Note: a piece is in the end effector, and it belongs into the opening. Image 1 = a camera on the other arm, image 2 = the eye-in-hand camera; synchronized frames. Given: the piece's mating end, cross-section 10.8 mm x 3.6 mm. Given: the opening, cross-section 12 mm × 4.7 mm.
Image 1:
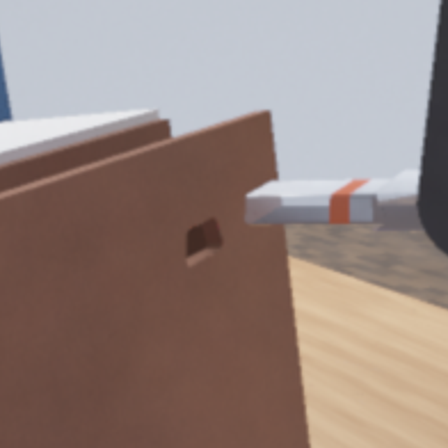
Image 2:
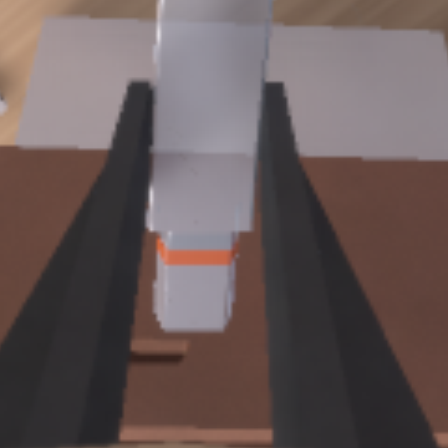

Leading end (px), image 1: (260, 201)
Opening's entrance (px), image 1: (204, 240)
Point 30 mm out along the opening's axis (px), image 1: (411, 230)
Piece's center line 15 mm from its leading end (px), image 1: (369, 200)
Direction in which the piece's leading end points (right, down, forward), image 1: [-0.91, -0.03, 0.41]
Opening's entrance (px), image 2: (147, 351)
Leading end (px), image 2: (193, 321)
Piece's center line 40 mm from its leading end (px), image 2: (209, 79)
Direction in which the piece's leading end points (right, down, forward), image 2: [-0.08, 0.87, 0.49]
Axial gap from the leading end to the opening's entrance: 12.0 mm
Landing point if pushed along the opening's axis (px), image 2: (190, 382)
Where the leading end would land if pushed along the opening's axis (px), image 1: (177, 206)
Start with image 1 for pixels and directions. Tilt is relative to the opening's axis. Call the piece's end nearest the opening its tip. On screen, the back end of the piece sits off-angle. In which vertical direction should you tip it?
Up
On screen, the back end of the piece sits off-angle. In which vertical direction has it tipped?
Down
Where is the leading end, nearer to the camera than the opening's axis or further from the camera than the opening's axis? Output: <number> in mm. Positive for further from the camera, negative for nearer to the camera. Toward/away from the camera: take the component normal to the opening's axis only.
-7.5
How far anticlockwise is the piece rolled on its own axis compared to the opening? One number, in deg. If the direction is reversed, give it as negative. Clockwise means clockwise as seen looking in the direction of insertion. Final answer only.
3
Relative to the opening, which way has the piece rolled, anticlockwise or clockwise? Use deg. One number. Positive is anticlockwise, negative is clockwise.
3
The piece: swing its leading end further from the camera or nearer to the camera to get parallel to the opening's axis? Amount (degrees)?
Nearer, 1 deg
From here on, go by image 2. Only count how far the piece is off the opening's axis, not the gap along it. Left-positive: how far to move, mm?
6.4 mm
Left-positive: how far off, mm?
-6.4 mm
